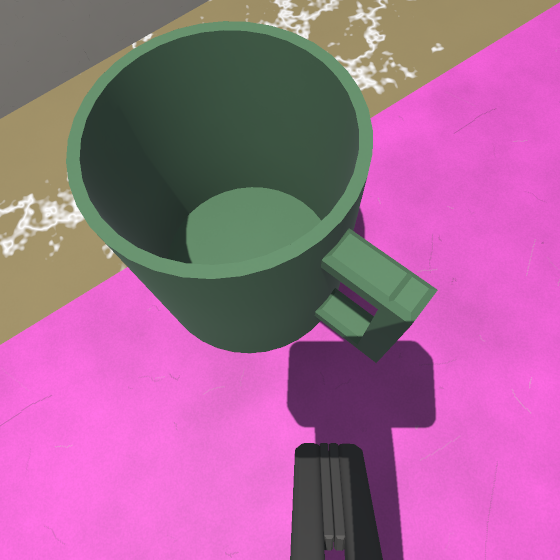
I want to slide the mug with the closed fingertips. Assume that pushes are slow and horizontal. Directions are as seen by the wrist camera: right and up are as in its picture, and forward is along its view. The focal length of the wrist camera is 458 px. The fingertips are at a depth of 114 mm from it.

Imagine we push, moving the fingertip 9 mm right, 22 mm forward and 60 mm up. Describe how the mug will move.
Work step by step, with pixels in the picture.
The push goes from (328, 449) to (350, 220).
In the picture, it goes mostly up.
The center of mass is at (253, 234). Projected to the push's height, it's at (246, 196).
The push's line passes right of the center of mass.
Pushing up, right of the center of mass, turns it counterclockwise.
Answer: It slides, and turns counterclockwise by about 20° (seen from above).
